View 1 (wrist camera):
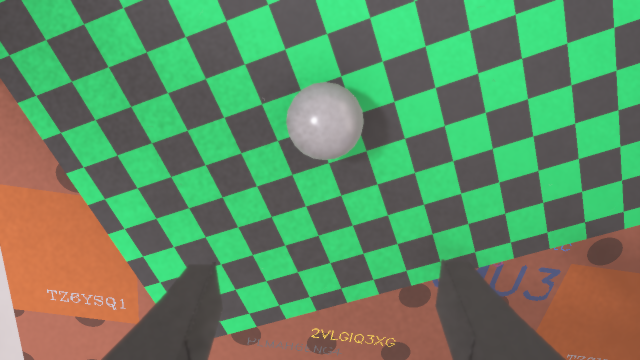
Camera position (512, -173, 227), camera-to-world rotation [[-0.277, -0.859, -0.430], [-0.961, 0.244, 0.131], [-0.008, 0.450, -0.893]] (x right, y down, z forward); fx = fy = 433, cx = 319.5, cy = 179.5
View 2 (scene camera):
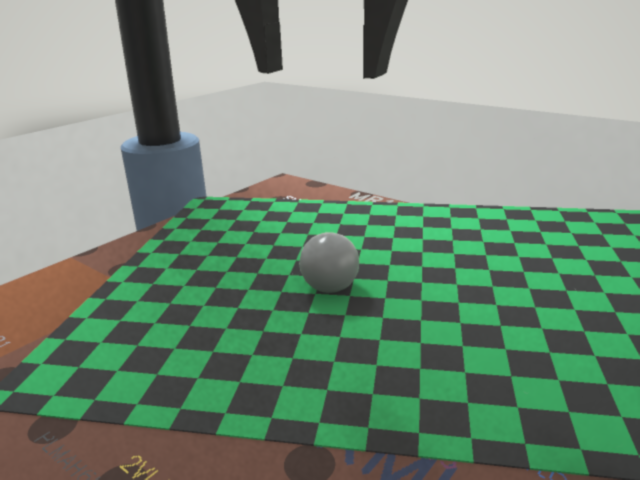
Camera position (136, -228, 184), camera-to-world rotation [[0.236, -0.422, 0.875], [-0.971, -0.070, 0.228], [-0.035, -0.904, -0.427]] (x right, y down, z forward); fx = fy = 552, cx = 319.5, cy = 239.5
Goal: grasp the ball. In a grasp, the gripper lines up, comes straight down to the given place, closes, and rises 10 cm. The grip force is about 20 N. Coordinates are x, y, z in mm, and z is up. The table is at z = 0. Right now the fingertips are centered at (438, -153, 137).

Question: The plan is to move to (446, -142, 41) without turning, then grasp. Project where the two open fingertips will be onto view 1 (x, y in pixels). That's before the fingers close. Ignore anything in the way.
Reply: (235, 137) and (361, 135)

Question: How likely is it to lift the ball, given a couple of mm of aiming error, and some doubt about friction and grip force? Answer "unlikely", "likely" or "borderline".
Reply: unlikely
